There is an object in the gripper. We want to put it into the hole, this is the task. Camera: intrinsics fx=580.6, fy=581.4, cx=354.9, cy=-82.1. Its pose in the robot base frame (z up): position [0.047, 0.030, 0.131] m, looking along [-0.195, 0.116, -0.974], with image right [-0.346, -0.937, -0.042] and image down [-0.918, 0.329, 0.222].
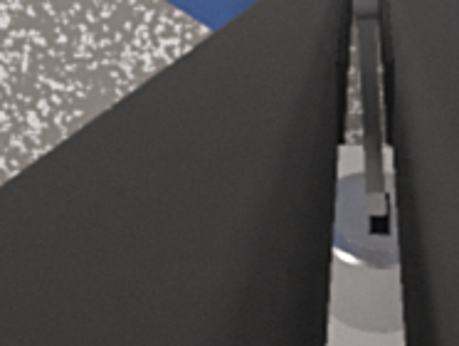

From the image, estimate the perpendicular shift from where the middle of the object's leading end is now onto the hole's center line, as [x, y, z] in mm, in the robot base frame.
[-0.3, -0.7, -5.4]
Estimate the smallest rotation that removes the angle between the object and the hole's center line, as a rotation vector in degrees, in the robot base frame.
[-13, -29, -7]
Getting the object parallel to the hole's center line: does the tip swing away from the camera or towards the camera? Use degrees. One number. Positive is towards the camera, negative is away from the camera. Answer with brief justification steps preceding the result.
If it were straight, the object would be seen about 50° from end-on
It's seen about 82° from end-on
Its rear end leans 82 - 50 = 32° away from the camera, so its tip points towards the camera
So: -32
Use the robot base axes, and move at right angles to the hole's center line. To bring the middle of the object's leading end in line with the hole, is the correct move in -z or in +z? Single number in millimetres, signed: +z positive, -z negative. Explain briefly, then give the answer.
Move right ≈ 0.5 mm, along [-0.40, -0.92, 0.05]
Move away from the camera ≈ 5.4 mm, along [-0.02, -0.05, -1.00]
z: 0.5 × 0.05 + 5.4 × -1.0 = -5.4 mm
So: -5.4
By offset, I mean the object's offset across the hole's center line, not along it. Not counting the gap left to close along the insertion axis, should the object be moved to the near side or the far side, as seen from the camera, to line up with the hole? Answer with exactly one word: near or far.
far
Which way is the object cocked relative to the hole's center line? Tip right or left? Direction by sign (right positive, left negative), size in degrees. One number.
8
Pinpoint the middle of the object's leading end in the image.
(376, 213)
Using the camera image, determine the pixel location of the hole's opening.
(379, 212)
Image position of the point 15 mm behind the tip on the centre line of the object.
(370, 100)
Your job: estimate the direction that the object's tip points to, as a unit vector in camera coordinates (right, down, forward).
[0.04, 0.94, -0.33]
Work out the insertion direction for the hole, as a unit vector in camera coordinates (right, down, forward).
[-0.06, 0.97, 0.22]
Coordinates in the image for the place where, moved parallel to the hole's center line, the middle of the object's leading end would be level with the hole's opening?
(374, 239)
